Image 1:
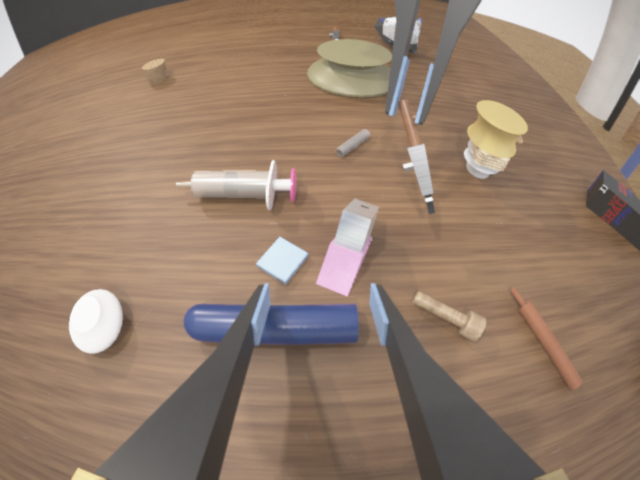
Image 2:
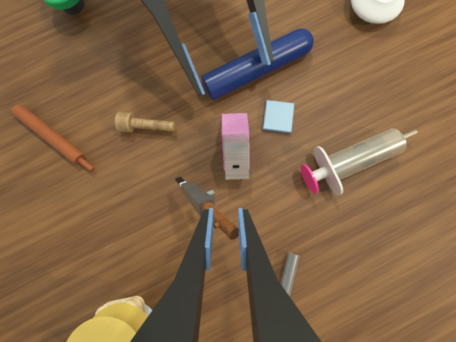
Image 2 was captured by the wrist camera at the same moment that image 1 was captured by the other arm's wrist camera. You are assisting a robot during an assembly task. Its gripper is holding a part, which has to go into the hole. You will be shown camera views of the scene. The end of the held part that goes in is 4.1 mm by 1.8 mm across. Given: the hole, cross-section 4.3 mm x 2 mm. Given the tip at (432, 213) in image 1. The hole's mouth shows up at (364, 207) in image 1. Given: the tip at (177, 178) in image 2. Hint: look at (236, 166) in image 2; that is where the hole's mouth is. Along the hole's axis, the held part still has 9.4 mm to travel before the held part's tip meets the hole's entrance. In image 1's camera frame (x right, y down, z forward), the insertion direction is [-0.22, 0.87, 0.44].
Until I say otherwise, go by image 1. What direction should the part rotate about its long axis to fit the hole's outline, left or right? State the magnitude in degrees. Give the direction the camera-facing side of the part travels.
Can't tell exactly from this view: somewhere between 9° left and 34° right. A closer look or another angle would help.

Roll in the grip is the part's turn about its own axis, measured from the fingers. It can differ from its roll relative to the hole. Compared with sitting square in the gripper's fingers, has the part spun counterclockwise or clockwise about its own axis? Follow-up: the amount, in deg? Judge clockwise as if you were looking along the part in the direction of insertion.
Unclear from this view: probably between 17° clockwise and 26° counterclockwise. A closer look or another angle would help.

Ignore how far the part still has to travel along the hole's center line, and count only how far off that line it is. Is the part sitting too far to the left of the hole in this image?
No

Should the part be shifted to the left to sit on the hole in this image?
Yes

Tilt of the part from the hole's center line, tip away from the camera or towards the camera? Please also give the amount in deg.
towards, 6°

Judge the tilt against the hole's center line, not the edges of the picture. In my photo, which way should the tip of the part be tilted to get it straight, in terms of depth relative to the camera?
Away from the camera

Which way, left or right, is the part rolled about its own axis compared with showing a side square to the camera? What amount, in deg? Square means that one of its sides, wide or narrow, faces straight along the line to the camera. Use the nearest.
Hard to tell from this view: somewhere between 24° left and 44° right. I'd look again from closer, or from another side.

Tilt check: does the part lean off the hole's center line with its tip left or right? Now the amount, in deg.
right, 32°

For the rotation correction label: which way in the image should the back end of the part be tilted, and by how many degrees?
Right, 32°
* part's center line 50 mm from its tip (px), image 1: (411, 130)
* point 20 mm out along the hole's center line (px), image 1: (374, 175)
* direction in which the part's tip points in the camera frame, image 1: [0.27, 0.94, 0.18]
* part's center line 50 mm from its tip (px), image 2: (215, 215)
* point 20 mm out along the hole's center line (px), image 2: (236, 178)
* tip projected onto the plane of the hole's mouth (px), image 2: (180, 173)
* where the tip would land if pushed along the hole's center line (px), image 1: (426, 227)

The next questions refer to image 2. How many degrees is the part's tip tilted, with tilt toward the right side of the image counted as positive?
-33°

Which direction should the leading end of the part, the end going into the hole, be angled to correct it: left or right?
right
